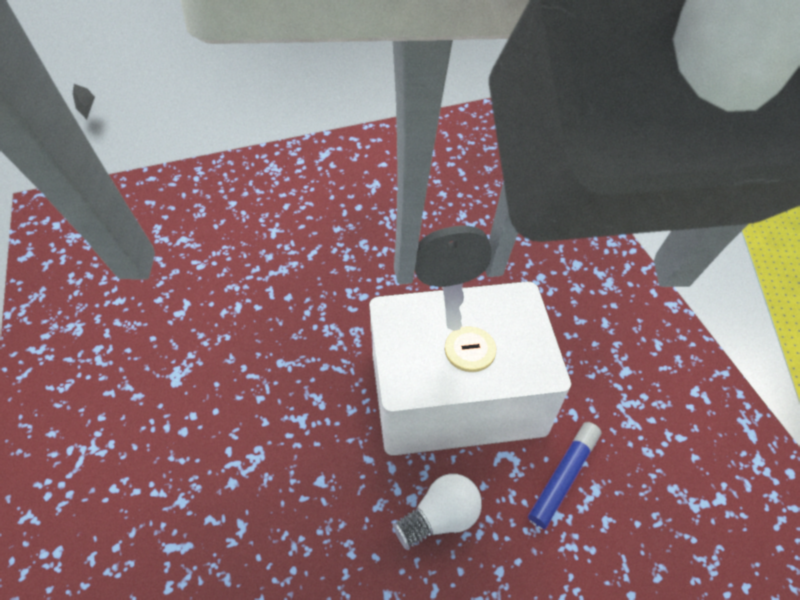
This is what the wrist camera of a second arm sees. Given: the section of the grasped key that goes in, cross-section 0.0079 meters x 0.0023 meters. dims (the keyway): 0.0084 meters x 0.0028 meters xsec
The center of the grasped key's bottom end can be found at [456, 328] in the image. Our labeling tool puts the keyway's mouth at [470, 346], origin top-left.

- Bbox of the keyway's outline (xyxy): [460, 343, 481, 350]
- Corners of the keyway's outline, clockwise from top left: [460, 345], [479, 343], [481, 348], [461, 350]
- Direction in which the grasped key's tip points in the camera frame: [0.11, 0.60, 0.80]
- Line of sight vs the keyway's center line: 34 degrees
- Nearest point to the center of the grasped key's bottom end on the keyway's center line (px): [474, 325]
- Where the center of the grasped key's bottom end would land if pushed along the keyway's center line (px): [453, 350]

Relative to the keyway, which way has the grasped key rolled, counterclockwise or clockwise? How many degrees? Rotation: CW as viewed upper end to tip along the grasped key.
Counterclockwise, 2 degrees

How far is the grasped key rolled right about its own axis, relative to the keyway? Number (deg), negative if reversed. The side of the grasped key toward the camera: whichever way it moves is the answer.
2

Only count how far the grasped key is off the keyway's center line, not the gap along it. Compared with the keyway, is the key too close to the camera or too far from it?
Too close

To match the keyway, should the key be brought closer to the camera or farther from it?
Farther

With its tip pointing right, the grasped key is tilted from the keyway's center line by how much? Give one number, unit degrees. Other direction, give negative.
6

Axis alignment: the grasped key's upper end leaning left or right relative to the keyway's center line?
Left

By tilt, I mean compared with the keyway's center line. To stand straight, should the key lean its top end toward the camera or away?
away

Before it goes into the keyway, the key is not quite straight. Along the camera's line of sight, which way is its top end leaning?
Toward the camera
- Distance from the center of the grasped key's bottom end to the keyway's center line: 7.5 mm
